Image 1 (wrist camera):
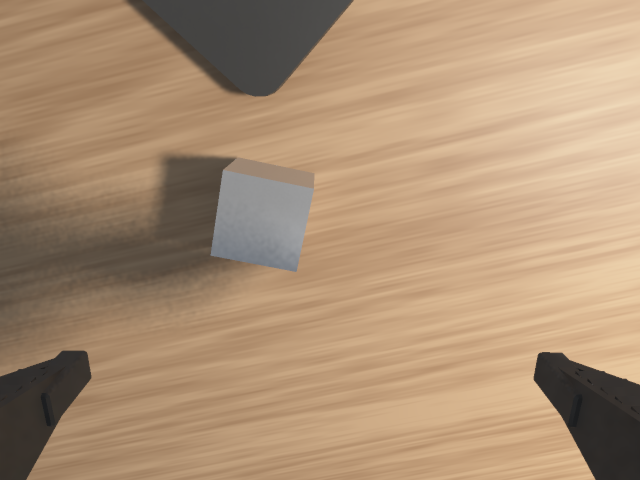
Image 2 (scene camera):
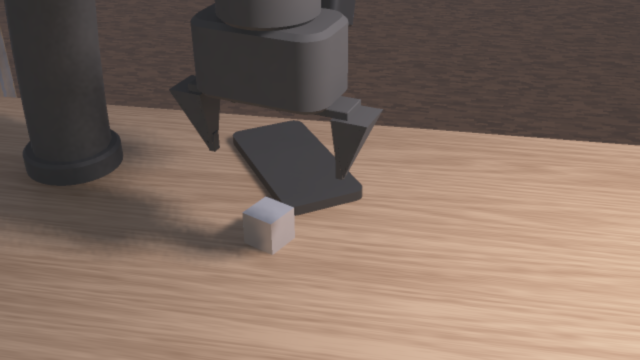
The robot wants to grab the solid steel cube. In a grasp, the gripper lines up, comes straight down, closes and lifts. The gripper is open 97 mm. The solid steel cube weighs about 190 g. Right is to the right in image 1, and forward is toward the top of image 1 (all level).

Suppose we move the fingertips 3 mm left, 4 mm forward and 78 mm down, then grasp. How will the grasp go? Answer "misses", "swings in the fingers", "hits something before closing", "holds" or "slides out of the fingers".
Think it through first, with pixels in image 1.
Open fingertips: (178, 236) and (433, 238)
Their height above the table: 6 mm
Way in: clear.
The fingers overlap it by 23 mm from their tips.
Width at the pads: 28 mm
Once gripped, the pads press on it about 15° from head-on.
Weight: about 190 g
Center of mass: (265, 211), 13 mm horizontally from the middle of where it's gripped
The pads can hold that.
Answer: holds
